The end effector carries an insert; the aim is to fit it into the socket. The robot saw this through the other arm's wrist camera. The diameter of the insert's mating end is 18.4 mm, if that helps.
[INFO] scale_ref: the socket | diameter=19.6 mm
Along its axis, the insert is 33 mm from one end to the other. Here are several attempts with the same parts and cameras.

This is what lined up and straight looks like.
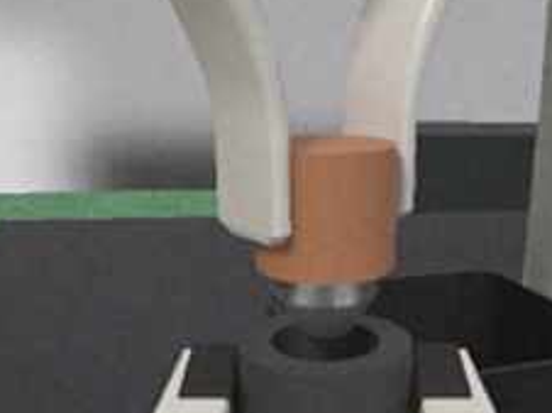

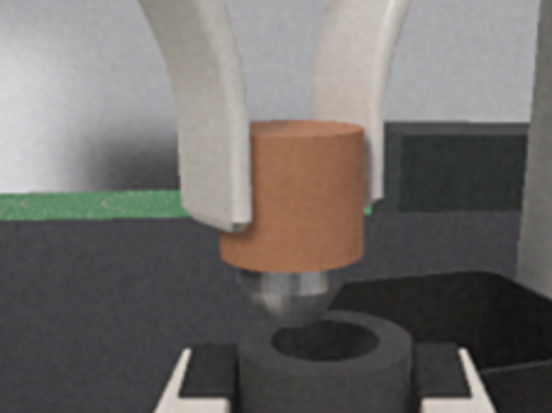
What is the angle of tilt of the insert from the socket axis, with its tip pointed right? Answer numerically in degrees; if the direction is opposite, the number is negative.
0

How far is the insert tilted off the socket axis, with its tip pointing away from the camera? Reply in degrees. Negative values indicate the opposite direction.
0
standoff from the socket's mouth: 5.2 mm

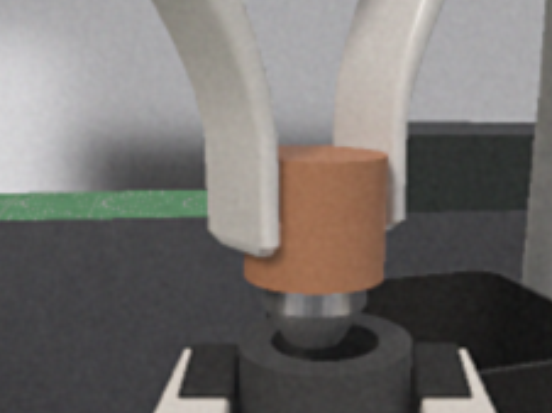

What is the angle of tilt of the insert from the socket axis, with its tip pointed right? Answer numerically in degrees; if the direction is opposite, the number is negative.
-1

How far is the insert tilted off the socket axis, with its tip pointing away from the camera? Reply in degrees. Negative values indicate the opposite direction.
-2
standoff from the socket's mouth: 0.8 mm

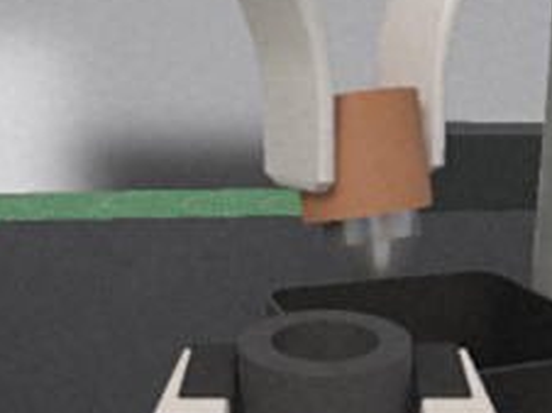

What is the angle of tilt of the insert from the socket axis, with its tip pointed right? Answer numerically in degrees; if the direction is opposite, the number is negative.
8

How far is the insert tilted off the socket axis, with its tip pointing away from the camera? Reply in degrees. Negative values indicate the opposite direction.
-10
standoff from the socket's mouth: 9.2 mm

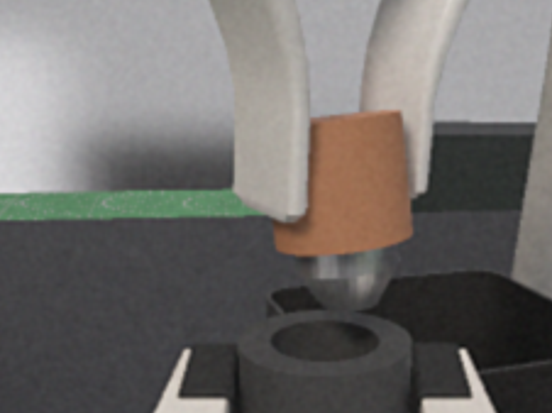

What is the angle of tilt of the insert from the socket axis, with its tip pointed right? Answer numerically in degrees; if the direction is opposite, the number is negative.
6

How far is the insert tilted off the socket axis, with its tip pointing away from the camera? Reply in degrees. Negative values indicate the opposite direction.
-3
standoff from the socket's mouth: 6.4 mm

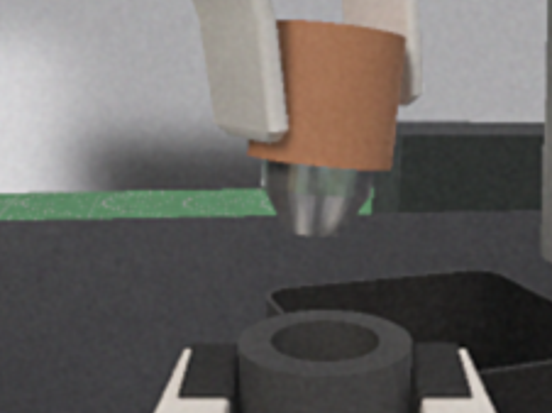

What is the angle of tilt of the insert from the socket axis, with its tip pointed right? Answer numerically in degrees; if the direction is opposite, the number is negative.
-6

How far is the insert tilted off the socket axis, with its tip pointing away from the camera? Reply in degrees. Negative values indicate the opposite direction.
-5
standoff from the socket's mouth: 20.4 mm

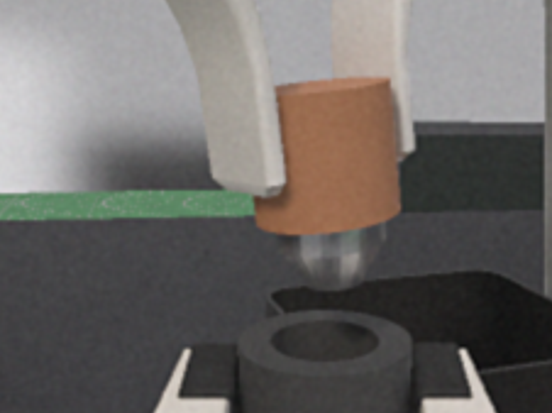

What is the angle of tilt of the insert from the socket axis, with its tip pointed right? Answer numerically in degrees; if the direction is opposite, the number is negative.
6

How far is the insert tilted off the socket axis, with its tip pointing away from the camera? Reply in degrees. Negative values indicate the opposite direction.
1
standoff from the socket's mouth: 12.0 mm
